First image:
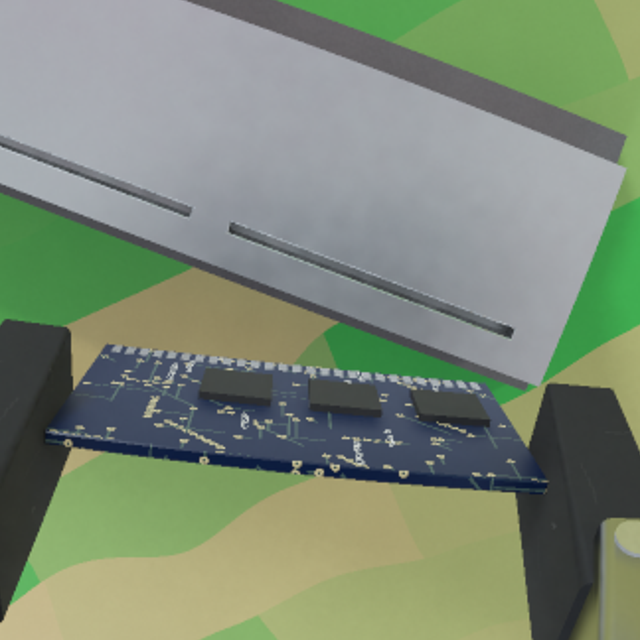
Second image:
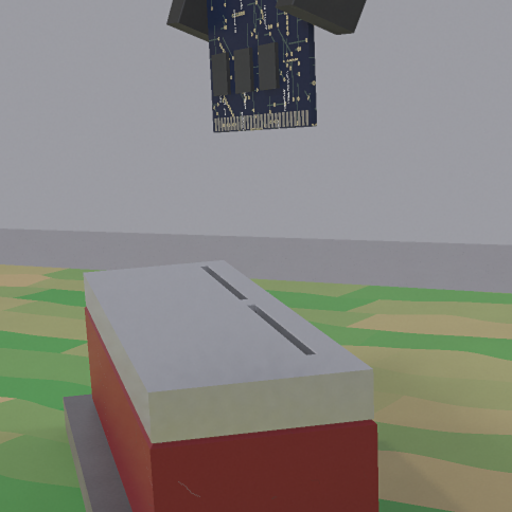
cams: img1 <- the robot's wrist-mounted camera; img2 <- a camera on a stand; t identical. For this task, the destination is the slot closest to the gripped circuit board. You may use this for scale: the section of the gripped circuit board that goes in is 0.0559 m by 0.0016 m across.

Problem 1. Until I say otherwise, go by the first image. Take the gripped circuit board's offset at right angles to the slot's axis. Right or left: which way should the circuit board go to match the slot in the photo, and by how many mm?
Right, 12 mm
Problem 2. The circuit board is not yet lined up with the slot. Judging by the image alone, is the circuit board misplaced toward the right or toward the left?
Toward the left
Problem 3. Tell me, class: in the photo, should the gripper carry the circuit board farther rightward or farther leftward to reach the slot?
It should carry it farther rightward.
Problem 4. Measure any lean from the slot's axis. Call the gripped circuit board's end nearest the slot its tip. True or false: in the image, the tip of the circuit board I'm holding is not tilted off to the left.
False
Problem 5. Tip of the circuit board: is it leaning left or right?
Left.
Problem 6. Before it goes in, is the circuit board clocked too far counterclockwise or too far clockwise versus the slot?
counterclockwise
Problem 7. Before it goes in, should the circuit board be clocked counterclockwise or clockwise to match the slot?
clockwise
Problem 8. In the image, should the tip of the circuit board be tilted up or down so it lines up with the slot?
down
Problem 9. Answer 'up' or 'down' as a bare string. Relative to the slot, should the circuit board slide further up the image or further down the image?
up
